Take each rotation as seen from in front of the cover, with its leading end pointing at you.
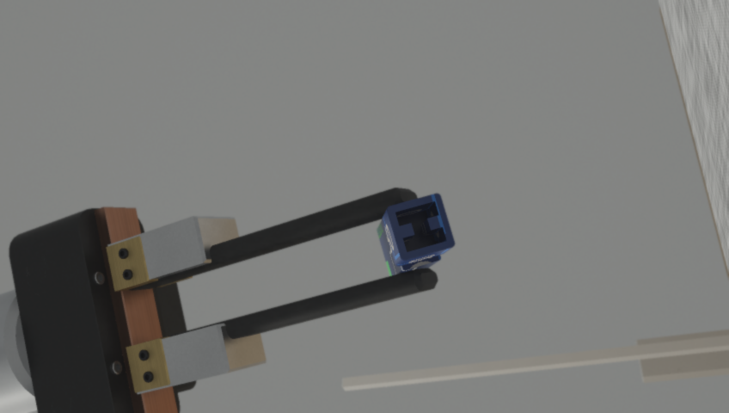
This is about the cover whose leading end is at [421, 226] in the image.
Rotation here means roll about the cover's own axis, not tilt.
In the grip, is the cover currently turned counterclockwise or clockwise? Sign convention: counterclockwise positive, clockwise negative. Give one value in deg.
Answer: +2
